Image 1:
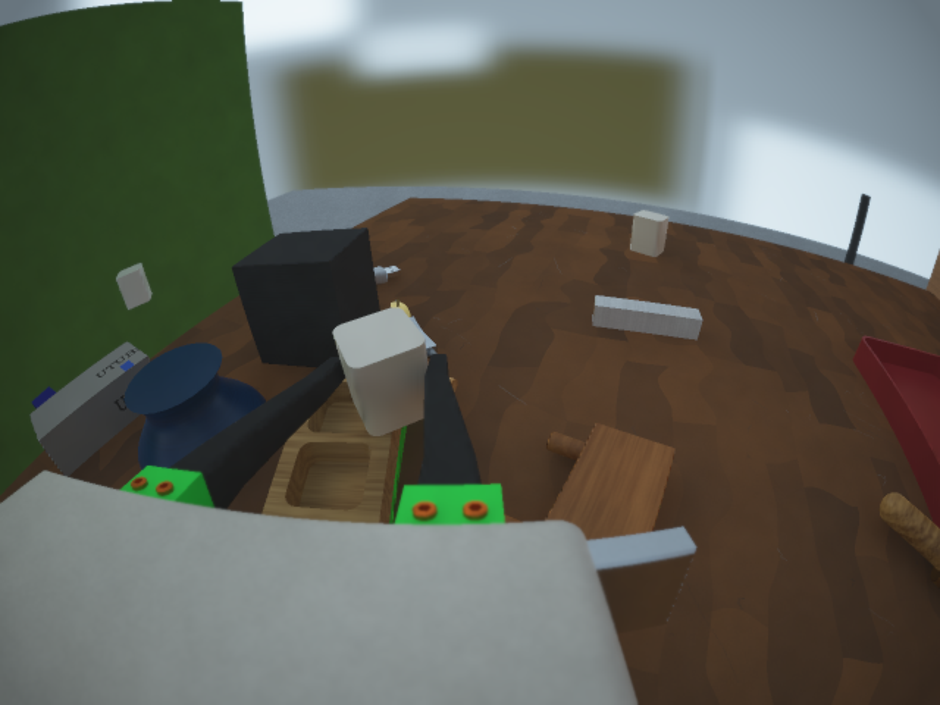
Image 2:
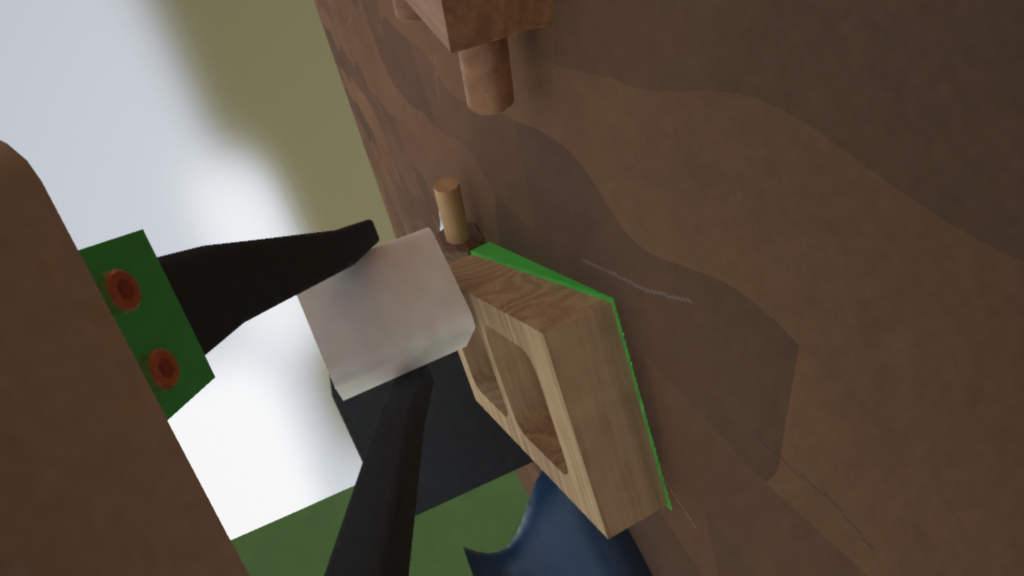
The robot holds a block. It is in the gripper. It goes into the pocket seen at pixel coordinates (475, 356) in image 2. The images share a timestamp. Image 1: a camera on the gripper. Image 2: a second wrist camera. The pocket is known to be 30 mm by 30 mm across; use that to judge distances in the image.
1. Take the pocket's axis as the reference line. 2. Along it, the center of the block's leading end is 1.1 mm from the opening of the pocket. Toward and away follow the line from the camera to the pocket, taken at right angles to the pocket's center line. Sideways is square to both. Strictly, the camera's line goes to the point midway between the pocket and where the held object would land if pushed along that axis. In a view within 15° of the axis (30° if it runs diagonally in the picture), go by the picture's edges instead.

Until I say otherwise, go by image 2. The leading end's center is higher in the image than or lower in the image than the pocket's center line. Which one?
higher
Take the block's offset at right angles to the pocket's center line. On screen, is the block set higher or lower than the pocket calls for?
higher
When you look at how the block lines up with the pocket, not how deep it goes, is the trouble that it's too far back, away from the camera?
No
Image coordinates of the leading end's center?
(447, 289)
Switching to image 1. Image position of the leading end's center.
(391, 403)
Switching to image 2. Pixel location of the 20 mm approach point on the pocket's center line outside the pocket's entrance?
(407, 386)
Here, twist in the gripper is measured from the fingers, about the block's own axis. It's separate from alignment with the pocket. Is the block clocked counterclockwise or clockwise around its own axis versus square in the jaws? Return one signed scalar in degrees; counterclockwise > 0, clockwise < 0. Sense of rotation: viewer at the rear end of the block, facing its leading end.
29
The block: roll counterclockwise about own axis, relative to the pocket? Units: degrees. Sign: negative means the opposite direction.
29
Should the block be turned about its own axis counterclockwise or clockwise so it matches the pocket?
clockwise
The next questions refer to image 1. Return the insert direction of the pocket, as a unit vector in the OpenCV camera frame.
[0.03, 0.77, 0.63]
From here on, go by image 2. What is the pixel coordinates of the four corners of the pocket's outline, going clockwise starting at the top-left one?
(443, 296), (474, 317), (511, 422), (475, 387)
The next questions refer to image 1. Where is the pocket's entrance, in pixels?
(346, 405)
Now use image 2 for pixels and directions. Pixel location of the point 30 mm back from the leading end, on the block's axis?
(337, 334)
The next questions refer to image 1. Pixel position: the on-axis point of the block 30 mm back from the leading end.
(379, 346)
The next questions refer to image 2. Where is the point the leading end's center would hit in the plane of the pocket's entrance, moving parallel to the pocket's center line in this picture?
(451, 288)
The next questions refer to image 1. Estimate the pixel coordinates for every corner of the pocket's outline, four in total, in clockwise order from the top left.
(322, 382), (385, 380), (374, 433), (304, 432)
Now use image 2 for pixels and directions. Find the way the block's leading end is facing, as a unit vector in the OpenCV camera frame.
[0.88, -0.37, 0.28]
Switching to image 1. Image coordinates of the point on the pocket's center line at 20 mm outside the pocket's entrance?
(334, 370)
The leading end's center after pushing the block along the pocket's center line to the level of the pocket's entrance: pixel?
(392, 405)
